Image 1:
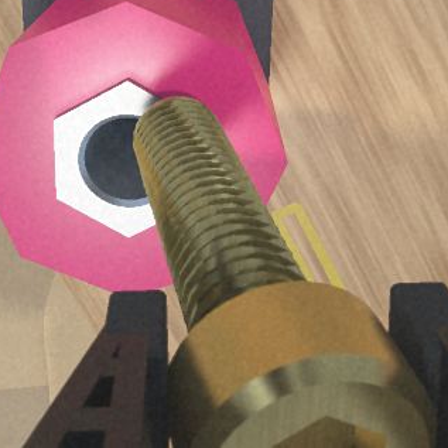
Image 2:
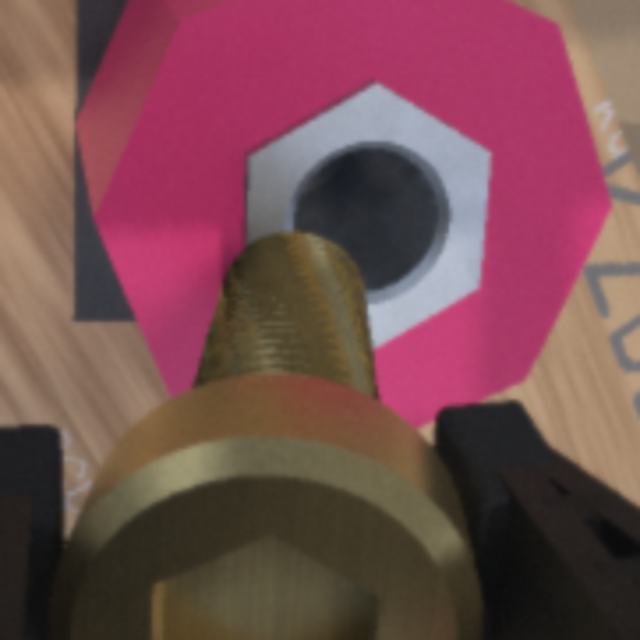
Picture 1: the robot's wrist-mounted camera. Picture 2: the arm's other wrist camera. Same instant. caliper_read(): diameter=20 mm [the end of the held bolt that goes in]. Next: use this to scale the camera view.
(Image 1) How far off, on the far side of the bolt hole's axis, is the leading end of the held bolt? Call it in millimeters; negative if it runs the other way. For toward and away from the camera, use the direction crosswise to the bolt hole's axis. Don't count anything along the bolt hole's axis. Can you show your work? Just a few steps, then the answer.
Image 1: leading end at (175, 134), bolt hole at (128, 161)
Image 2: leading end at (292, 299), bolt hole at (369, 224)
Let g be the gap along the axis, d the offset away from image 1's camera, and s the offset to the right in image 1
s ≈ 9.6 mm
In image 1 it looks -8.4 mm out along the axis: 0.41 g + 0.91 d - 0.06 s = -8.4
In image 2 it looks 0.8 mm out along the axis: 0.39 g - 0.56 d - 0.73 s = 0.8
Solving: g = 4.7 mm, d = -10.7 mm
=> -10.7
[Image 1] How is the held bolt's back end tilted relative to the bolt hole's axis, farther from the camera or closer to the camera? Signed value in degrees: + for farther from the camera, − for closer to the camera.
2
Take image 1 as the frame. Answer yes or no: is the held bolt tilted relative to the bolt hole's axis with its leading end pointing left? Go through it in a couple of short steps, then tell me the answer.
Leading end at (175, 134)
50 mm back along its center line: (231, 267)
If it were straight, that would be at (162, 250)
The difference has a component of 71.5 px right
At about 6.19 px/mm, that's 71.5 / 6.19 = 11.6 mm
Its back end leans asin(11.6 / 50) = 13° that way, so its leading end points left
=> Yes
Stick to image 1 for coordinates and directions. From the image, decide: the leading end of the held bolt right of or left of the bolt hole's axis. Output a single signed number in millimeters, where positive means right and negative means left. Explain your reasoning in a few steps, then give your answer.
Leading end at (175, 134), bolt hole at (128, 161)
Gap along the axis ≈ 4.6 mm
Pushed straight in, it lands at (176, 127)
Its miss has a component of 41.3 px right
Scale that way ≈ 4.32 px/mm
Offset = 41.3 / 4.32 = 9.6 mm
=> 9.6
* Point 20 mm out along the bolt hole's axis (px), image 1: (118, 200)
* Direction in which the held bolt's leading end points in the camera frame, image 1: [-0.20, -0.35, 0.92]
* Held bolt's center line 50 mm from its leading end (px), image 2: (282, 438)
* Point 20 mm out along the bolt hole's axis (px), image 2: (410, 271)
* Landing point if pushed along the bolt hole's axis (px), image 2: (285, 287)
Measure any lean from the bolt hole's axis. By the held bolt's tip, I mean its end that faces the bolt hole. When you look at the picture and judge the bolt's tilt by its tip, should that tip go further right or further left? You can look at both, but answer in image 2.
The tip should go further left.
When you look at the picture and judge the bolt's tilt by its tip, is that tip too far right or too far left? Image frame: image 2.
The tip is too far right.
